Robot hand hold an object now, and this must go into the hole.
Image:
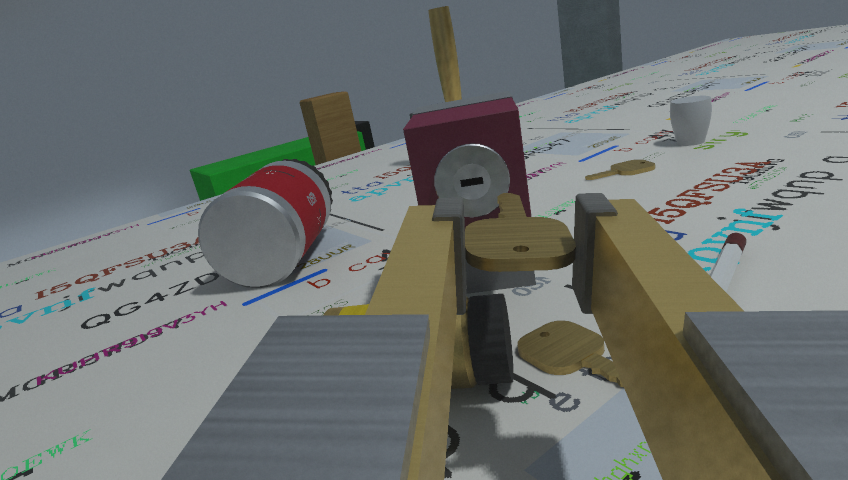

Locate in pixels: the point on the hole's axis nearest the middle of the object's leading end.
x=471, y=203

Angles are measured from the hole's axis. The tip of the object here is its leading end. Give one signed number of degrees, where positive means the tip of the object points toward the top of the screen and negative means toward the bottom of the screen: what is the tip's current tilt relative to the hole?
2

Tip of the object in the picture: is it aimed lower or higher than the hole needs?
higher

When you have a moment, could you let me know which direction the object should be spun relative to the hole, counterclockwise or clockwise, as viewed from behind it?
Counterclockwise

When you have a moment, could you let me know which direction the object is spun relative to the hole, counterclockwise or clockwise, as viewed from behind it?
Clockwise

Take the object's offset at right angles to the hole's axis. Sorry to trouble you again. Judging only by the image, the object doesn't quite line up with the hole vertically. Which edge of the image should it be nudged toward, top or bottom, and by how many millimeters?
Bottom, 3 mm

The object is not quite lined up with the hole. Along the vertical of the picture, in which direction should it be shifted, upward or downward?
Downward

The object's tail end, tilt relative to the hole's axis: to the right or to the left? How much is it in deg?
Right, 1°

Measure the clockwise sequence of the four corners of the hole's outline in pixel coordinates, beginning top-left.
x=460, y=180, x=482, y=176, x=483, y=183, x=461, y=187

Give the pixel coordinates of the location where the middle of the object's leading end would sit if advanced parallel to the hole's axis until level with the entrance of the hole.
x=501, y=175

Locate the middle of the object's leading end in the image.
x=505, y=196

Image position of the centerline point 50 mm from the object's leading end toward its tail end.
x=522, y=261

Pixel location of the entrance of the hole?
x=471, y=181

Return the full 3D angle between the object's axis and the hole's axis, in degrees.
2°
